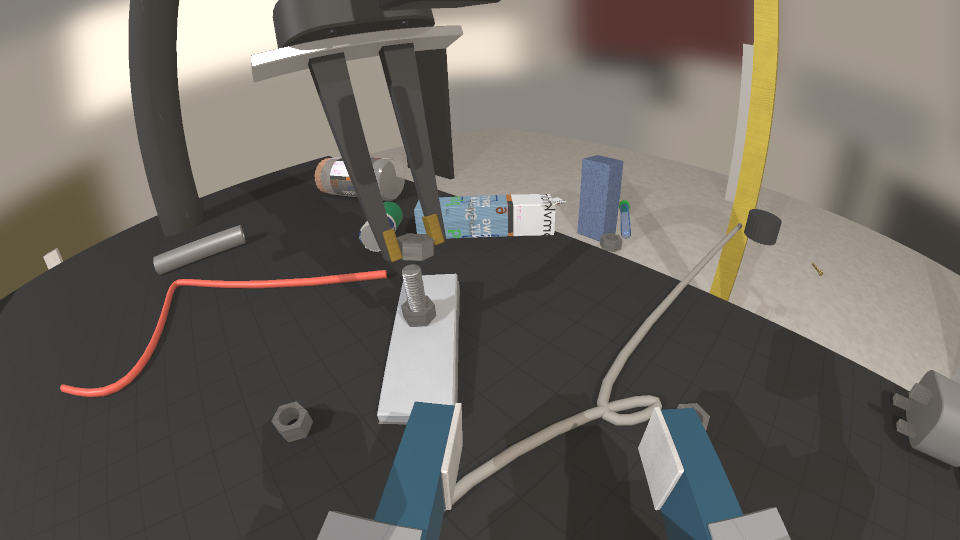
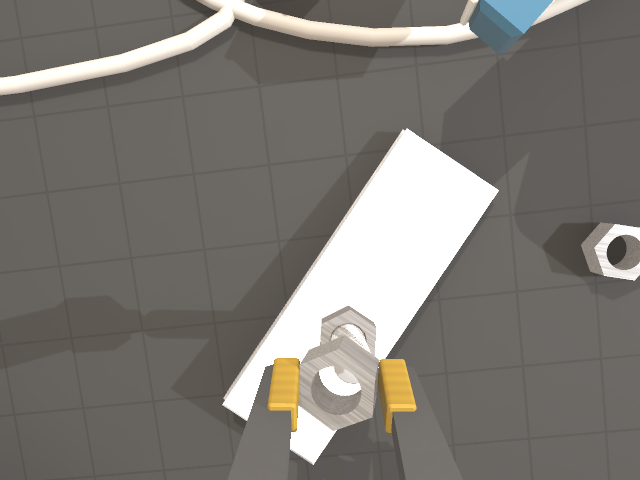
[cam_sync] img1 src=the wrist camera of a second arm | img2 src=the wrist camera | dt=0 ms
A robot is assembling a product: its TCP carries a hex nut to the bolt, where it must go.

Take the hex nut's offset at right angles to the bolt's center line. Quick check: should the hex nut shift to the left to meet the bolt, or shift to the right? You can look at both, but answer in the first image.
It should shift to the left.
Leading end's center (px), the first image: [414, 255]
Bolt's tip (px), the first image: [411, 269]
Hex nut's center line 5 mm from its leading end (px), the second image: [338, 383]
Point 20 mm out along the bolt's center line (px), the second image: [360, 393]
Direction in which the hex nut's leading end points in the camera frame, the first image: [-0.06, 0.93, 0.37]
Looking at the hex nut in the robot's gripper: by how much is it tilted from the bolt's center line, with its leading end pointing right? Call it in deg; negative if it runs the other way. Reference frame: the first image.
-8
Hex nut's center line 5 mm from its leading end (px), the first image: [414, 245]
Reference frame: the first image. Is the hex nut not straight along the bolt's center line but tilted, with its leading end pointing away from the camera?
No
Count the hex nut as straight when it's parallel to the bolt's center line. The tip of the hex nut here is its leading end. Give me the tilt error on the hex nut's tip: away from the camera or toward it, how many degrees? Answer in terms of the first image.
Toward the camera, 12°
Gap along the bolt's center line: 8 mm
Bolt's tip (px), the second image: [353, 364]
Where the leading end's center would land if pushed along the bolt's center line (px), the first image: [416, 267]
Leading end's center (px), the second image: [342, 373]
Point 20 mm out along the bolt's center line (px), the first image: [405, 234]
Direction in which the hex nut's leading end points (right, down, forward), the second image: [0.21, -0.16, 0.96]
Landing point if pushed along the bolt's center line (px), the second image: [341, 363]
